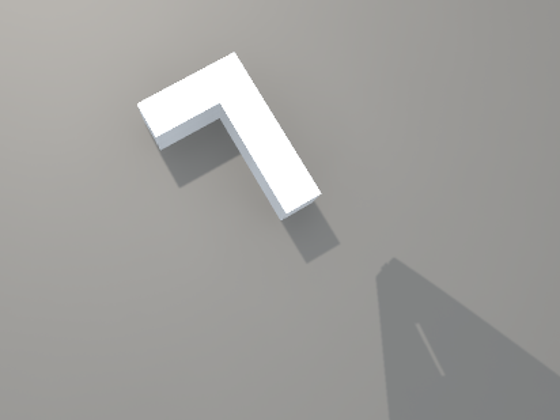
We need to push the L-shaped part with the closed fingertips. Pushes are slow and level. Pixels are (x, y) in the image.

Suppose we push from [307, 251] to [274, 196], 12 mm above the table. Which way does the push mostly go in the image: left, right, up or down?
up

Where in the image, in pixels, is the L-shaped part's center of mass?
[234, 129]

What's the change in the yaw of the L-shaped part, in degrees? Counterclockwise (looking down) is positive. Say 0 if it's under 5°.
0
